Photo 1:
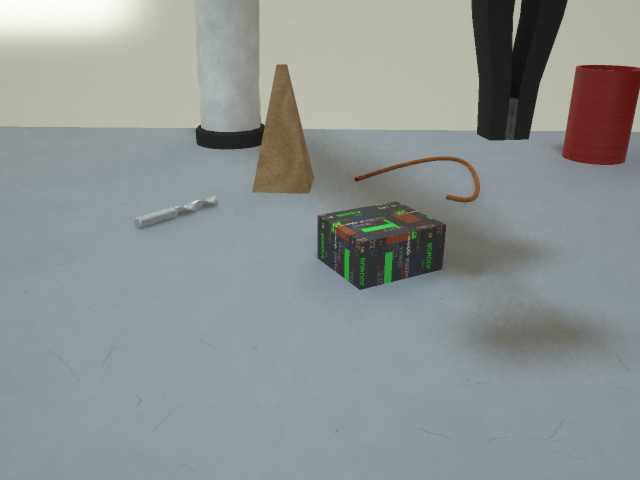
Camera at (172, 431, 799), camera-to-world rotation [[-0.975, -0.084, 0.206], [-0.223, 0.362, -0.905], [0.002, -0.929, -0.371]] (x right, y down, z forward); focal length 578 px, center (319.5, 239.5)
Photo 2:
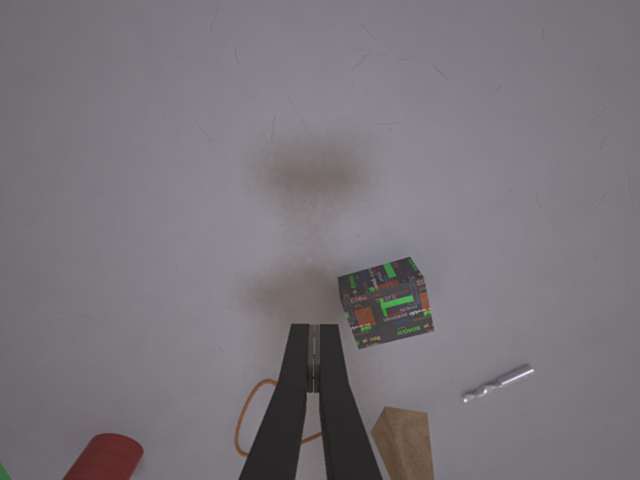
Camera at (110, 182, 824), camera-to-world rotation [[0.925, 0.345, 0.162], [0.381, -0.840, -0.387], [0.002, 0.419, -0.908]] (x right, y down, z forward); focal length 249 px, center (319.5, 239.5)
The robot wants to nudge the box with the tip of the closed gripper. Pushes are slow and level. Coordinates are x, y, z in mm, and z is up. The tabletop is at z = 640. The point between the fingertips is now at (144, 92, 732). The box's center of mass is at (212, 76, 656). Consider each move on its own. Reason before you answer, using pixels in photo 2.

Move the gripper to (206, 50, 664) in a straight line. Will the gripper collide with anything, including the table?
Path of the gripper's tip: (314, 337) to (364, 330)
Height above the table: 92 mm to 24 mm
After 91 mm, a finger hits the box at (359, 338).
Answer: Yes

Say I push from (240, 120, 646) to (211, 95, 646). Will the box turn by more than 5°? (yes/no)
Center of mass: (384, 303)
Path: (435, 266) to (390, 279)
Looking along the push, its line passes 15 mm right of the center of mass.
Pushing on the right turns it counterclockwise.
Answer: yes
